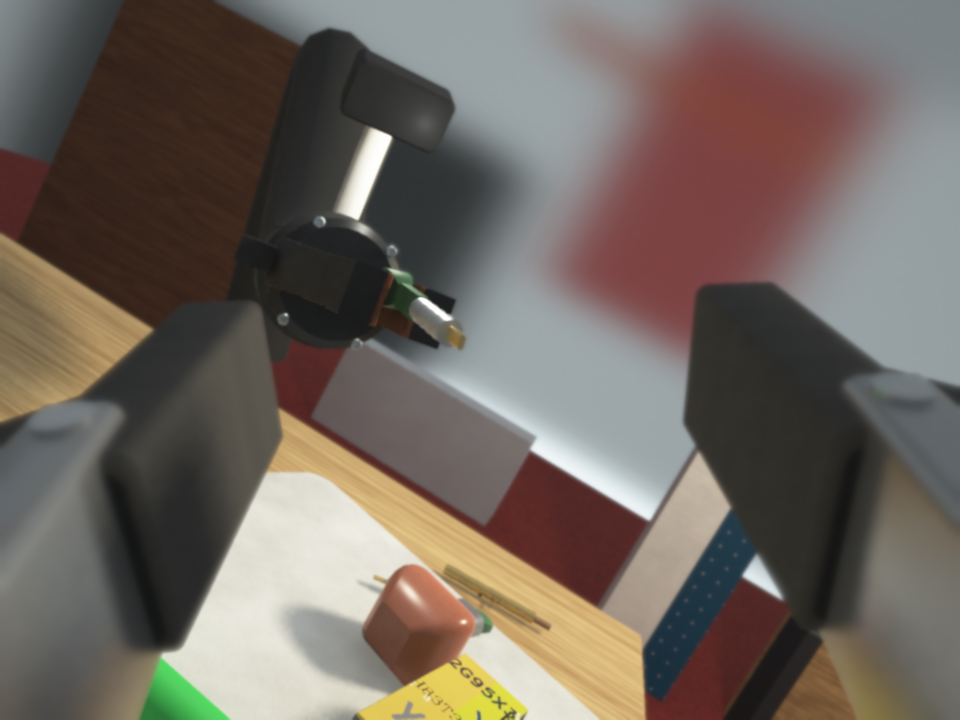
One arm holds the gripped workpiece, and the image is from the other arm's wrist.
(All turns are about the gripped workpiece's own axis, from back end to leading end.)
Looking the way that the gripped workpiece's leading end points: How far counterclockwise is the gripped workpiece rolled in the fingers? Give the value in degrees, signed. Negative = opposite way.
-7
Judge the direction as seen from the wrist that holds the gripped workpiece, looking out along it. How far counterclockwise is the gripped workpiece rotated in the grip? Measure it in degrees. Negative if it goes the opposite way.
-7
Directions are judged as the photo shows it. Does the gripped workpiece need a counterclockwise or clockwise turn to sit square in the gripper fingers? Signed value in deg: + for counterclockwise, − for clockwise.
-7
